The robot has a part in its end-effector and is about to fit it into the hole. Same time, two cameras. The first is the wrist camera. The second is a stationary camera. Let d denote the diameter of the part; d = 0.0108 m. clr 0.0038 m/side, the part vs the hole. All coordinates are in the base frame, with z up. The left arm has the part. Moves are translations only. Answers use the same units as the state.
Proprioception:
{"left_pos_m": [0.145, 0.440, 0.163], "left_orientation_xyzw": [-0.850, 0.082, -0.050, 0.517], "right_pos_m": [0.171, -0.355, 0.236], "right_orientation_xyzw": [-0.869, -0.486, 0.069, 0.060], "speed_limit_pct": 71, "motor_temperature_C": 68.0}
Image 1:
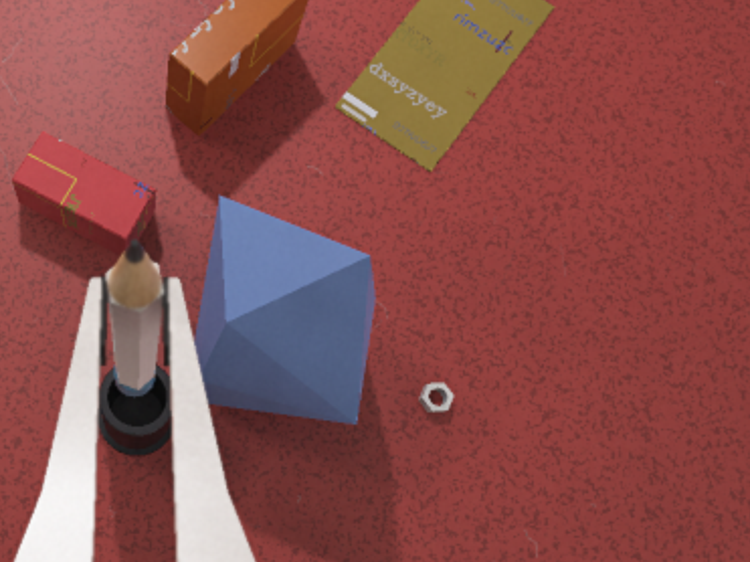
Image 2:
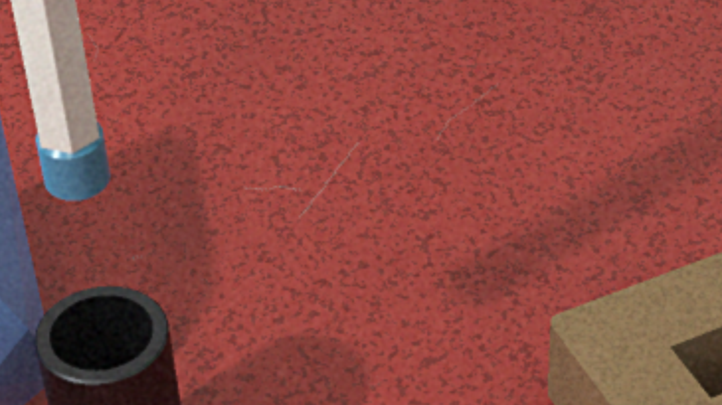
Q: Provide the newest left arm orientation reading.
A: [-0.850, 0.082, -0.050, 0.517]
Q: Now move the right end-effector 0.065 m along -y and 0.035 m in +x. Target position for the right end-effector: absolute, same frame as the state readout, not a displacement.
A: [0.206, -0.420, 0.236]
